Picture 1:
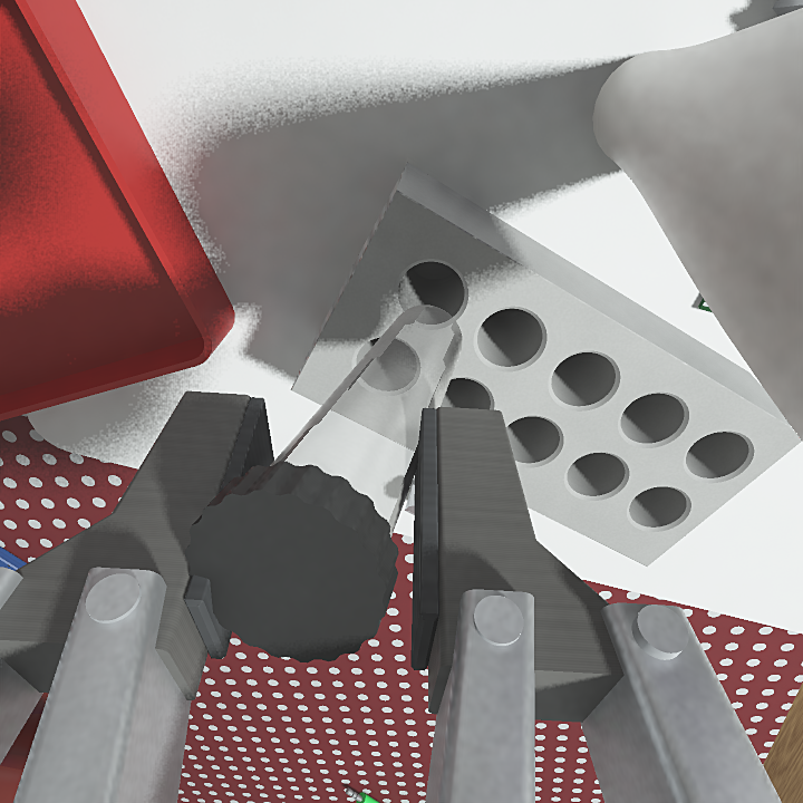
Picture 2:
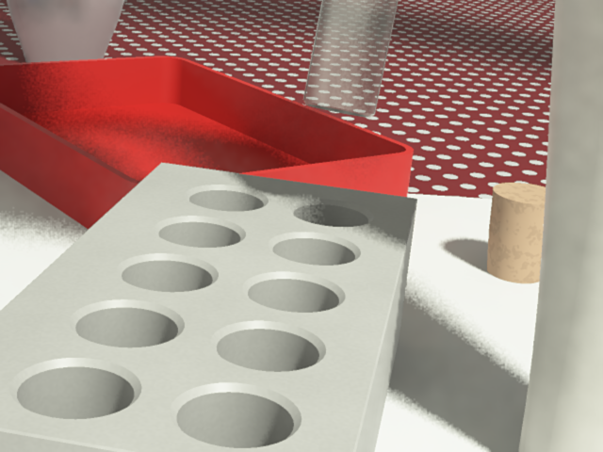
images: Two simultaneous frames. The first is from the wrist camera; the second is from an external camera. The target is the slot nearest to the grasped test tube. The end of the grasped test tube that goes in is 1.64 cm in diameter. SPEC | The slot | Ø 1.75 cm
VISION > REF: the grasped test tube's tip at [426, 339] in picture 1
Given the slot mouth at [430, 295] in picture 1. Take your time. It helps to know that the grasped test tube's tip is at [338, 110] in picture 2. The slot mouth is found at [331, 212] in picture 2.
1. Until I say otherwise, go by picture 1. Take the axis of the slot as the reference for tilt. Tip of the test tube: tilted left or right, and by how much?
Right by 8°

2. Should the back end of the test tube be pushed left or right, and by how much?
Right, 8°

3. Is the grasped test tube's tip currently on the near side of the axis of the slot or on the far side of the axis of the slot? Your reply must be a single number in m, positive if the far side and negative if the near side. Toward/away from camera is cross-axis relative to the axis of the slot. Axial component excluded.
0.001

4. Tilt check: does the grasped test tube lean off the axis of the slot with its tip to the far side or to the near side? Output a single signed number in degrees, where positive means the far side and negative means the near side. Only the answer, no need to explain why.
9
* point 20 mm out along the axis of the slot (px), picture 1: [428, 327]
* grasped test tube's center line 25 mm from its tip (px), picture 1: [403, 378]
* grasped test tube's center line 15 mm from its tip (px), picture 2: [351, 44]
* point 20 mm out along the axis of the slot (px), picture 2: [340, 128]
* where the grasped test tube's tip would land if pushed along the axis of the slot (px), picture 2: [327, 212]
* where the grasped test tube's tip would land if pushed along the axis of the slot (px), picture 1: [430, 299]

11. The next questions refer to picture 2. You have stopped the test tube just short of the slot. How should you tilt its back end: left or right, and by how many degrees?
Left, 5°

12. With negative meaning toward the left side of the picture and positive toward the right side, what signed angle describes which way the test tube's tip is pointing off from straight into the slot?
-5°
